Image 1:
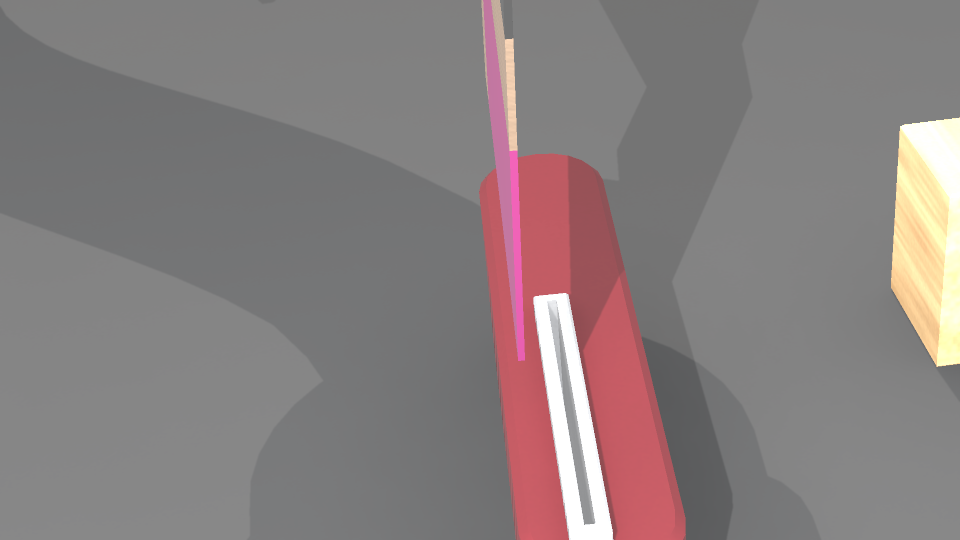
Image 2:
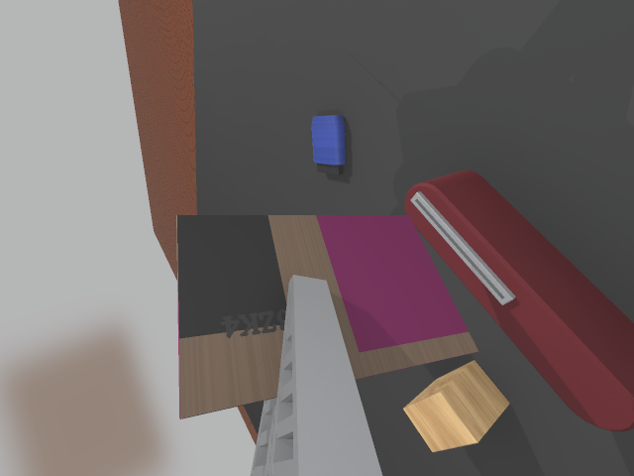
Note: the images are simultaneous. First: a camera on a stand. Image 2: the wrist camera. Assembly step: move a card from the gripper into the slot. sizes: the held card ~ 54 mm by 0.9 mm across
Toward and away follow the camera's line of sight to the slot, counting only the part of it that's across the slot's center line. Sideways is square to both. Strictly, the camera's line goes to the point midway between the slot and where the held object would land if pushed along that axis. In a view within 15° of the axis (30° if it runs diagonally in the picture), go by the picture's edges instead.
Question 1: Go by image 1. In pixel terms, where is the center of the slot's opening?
(569, 401)
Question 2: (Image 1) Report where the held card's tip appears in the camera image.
(503, 208)
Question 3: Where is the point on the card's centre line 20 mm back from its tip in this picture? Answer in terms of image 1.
(499, 110)
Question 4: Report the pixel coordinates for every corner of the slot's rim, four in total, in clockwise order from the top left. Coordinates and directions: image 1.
(547, 303), (556, 302), (595, 519), (583, 521)
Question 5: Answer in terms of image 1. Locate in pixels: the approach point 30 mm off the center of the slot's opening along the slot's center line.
(557, 229)
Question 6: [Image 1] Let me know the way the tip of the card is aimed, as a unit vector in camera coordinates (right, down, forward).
[0.04, 0.63, 0.78]
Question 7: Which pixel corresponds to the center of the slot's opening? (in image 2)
(456, 245)
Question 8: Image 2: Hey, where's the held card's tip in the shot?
(439, 275)
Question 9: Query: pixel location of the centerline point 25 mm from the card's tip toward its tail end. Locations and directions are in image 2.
(380, 280)
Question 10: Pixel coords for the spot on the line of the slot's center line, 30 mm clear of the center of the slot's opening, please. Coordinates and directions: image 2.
(413, 267)
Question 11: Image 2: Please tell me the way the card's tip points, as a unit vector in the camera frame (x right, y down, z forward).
[0.92, -0.02, 0.38]
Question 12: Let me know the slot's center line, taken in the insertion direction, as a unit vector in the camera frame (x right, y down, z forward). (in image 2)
[0.79, -0.27, 0.55]
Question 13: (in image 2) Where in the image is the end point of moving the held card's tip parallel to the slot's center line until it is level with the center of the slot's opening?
(480, 251)
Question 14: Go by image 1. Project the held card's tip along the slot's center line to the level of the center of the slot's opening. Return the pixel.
(518, 375)
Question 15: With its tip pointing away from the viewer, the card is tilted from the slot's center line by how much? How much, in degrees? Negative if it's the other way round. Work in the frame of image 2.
-4
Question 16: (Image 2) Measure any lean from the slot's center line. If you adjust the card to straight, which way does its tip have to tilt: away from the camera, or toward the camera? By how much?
Away from the camera, 4 degrees
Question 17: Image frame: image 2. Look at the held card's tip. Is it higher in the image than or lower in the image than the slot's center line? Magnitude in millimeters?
6.8 mm lower
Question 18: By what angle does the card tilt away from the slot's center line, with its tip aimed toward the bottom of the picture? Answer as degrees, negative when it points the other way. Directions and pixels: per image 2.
18
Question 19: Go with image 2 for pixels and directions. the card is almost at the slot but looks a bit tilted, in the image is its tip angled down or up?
its tip is angled down.
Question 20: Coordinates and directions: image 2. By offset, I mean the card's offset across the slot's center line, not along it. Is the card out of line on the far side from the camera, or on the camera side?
On the camera side, 8.0 mm.
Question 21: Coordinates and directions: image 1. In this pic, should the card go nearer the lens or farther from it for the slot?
Nearer
